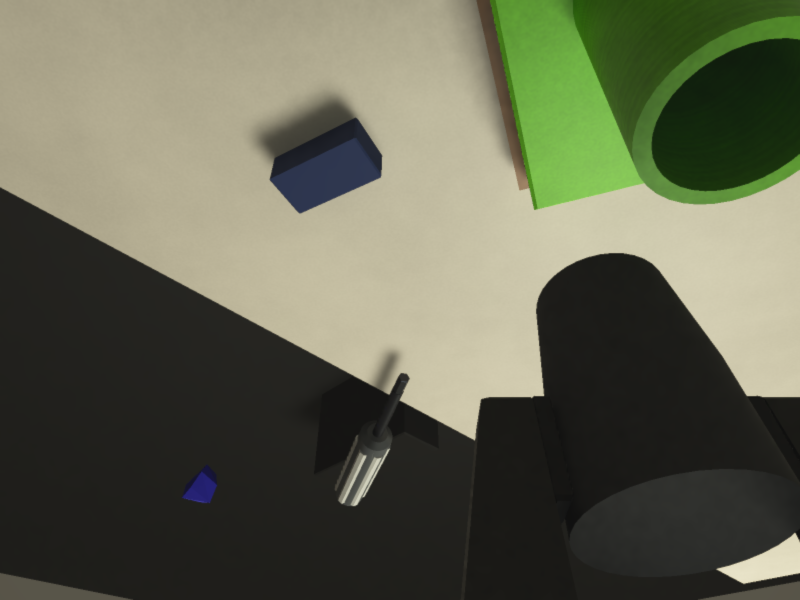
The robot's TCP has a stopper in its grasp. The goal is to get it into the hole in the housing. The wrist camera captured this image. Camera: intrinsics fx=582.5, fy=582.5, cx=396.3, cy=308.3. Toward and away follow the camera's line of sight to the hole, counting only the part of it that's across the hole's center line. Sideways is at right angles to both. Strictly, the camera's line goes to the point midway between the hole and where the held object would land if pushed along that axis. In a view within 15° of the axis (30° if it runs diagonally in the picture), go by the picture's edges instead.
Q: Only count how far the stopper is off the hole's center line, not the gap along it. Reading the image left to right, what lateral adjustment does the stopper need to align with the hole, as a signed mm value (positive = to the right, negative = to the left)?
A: +27.7 mm

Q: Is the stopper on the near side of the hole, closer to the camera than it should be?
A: No

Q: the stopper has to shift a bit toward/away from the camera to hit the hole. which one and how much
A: toward, 10.7 mm

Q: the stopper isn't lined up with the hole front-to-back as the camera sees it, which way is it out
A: back, away from the camera

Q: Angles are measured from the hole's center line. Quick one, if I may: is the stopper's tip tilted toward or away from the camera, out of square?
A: Away

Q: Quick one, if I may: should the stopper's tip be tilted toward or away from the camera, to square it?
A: Toward

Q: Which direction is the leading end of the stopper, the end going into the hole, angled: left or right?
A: left

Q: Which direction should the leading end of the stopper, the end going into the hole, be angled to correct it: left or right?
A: right

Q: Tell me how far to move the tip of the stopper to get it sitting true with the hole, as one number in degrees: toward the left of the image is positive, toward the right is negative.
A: -4.1°
